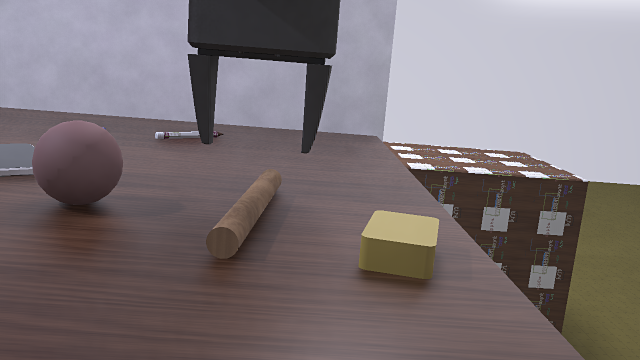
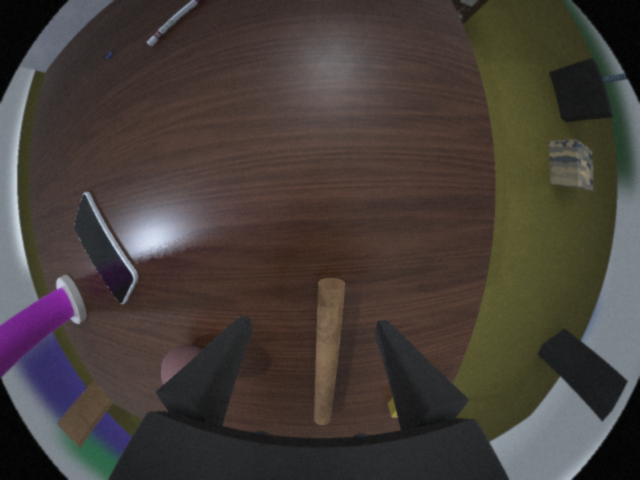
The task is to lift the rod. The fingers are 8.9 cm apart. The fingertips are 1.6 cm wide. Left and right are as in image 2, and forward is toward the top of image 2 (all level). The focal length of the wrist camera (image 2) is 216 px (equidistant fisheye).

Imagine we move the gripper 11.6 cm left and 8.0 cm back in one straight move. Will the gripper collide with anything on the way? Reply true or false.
true

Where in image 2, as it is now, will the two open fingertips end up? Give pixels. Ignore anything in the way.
[165, 370] and [240, 389]

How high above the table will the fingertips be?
4.5 cm
